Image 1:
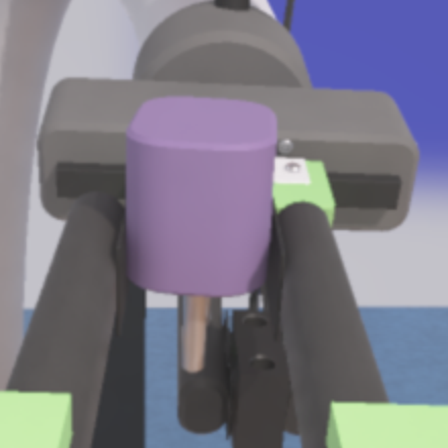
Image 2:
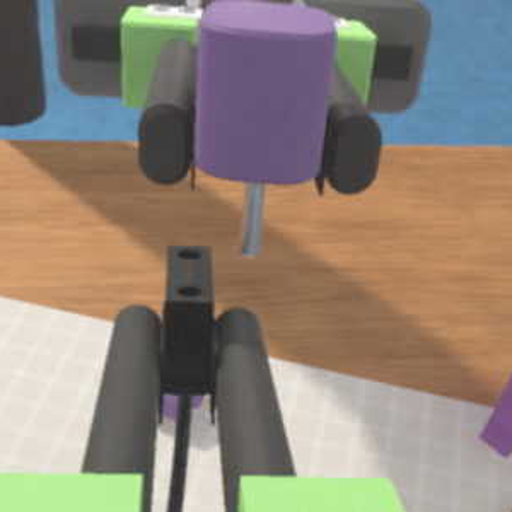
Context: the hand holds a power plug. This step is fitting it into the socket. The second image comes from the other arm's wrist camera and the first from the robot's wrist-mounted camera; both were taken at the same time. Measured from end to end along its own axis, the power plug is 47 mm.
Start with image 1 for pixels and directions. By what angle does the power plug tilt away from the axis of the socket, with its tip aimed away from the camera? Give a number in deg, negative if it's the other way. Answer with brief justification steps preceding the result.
If it were straight, the power plug would be seen about 61° from end-on
It's seen about 62° from end-on
Its tail end leans 62 - 61 = 1° farther from the camera, so its tip points closer to the camera
Final answer: -1
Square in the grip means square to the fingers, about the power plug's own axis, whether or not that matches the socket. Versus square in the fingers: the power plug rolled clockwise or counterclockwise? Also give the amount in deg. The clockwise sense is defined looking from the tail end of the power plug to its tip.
clockwise, 4°
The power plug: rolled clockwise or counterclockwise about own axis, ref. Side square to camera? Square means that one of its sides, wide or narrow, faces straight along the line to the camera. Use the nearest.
clockwise
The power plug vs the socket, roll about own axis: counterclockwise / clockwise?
clockwise
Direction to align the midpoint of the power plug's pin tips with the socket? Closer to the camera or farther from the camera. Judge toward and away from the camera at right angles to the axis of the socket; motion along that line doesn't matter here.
farther
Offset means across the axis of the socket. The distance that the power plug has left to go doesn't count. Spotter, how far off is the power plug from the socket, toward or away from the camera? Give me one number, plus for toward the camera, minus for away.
+11.7 mm
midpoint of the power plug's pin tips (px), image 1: (196, 344)
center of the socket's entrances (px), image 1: (259, 340)
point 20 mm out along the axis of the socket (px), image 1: (266, 256)
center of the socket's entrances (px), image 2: (189, 271)
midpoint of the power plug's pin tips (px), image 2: (250, 236)
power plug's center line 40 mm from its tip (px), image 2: (266, 52)
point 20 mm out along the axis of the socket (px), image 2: (192, 183)
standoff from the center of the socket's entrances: 4.5 mm
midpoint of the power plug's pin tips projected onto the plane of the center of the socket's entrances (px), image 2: (249, 254)
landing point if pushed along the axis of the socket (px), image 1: (195, 363)
